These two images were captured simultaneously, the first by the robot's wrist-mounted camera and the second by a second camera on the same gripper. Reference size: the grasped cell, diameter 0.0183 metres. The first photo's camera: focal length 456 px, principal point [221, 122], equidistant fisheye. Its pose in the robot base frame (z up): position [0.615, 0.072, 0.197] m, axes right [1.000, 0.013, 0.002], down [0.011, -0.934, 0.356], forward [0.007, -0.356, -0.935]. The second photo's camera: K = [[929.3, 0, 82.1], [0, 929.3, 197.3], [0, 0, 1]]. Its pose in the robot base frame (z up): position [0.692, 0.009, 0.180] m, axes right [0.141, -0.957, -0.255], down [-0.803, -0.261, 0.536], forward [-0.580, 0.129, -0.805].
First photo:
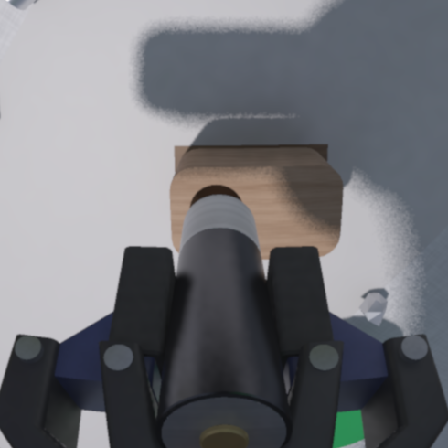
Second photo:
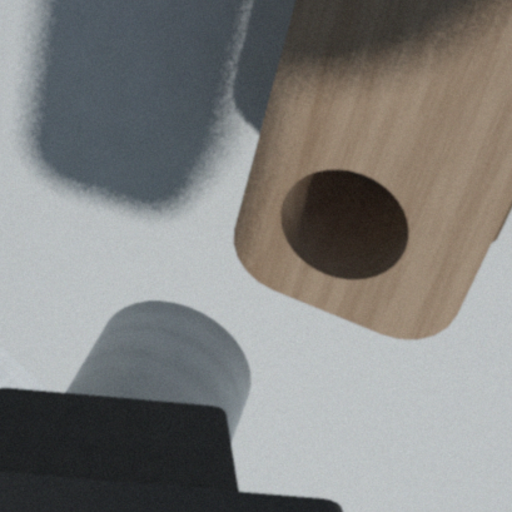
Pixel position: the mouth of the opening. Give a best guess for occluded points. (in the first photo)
[216, 210]
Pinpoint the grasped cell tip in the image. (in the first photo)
[219, 227]
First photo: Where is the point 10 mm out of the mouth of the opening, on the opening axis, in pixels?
[216, 220]
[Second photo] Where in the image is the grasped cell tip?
[174, 363]
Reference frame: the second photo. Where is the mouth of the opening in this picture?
[342, 226]
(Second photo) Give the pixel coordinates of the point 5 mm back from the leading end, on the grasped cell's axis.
[161, 391]
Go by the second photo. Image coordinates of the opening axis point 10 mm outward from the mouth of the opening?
[325, 261]
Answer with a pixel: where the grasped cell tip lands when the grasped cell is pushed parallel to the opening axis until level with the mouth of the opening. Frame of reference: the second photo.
[280, 195]
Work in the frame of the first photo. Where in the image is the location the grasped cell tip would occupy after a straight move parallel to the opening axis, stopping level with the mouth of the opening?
[219, 182]
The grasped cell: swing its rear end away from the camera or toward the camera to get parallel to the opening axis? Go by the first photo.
toward
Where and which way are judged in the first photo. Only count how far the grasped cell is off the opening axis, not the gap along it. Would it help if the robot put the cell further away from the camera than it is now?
Yes
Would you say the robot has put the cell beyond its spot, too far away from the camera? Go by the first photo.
No
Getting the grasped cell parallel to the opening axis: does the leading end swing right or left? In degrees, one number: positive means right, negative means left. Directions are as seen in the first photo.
1
